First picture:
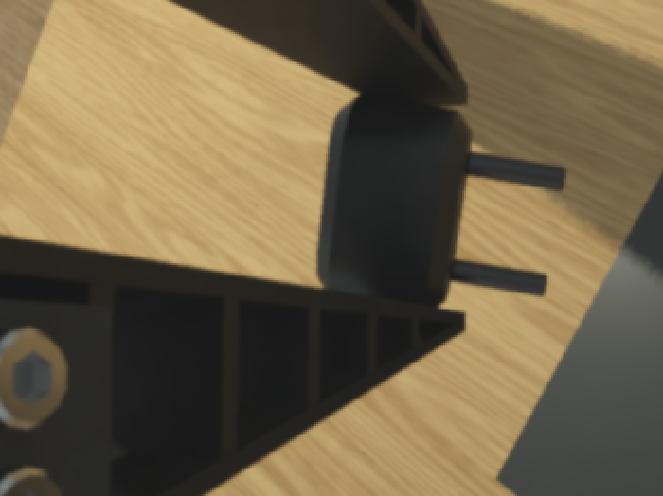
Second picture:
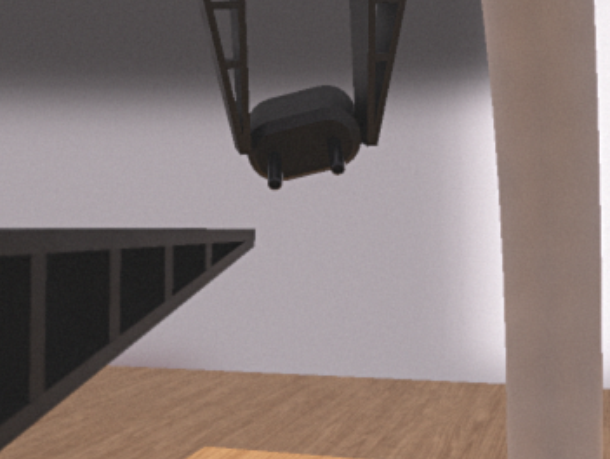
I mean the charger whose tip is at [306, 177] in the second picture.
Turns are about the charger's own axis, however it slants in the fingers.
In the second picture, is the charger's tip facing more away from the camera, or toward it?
toward
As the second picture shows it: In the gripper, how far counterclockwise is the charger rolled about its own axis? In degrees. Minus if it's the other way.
16
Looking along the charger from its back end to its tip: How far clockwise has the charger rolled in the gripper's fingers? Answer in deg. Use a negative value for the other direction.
16
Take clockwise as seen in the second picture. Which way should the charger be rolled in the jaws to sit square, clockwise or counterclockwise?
clockwise
